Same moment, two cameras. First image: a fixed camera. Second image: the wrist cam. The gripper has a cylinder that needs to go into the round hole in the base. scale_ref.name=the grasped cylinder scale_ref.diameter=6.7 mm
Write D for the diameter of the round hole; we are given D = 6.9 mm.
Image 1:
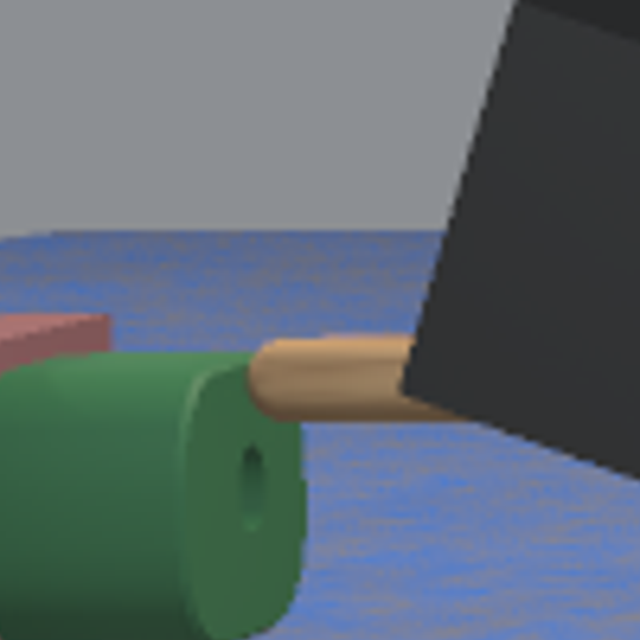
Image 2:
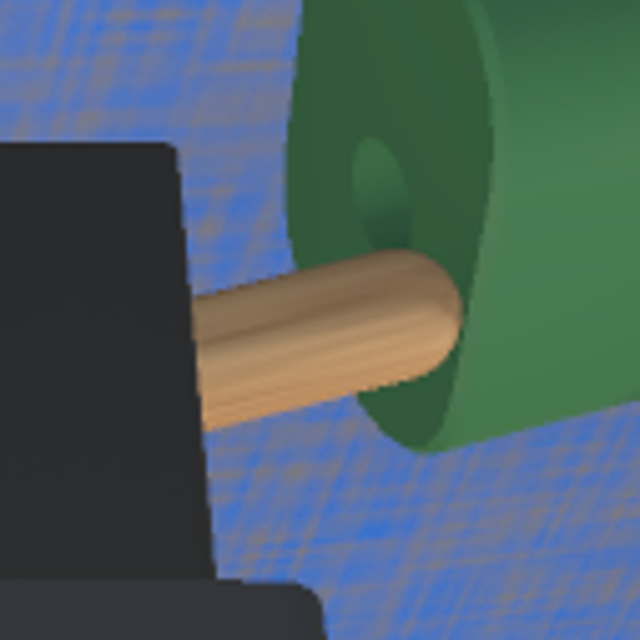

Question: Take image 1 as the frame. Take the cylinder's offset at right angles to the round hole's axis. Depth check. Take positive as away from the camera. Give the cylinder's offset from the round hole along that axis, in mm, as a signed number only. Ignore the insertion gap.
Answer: -1.2

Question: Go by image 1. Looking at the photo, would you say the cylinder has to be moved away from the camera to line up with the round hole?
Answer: Yes

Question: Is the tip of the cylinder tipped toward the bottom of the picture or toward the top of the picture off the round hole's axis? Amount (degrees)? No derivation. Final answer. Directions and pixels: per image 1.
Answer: 0 degrees
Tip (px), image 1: (248, 381)
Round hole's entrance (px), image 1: (252, 488)
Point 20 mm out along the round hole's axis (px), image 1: (495, 487)
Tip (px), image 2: (453, 300)
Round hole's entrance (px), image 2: (382, 201)
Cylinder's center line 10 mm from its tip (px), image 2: (275, 344)
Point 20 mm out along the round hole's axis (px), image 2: (33, 285)
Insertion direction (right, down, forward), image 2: [0.94, -0.24, 0.23]
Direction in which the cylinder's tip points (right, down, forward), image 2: [0.94, -0.24, 0.23]
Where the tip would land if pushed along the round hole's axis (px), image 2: (455, 299)
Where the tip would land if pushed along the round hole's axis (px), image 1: (246, 381)

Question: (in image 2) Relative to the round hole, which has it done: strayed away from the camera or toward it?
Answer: toward

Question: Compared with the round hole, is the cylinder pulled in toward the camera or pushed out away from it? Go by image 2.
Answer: Pulled in
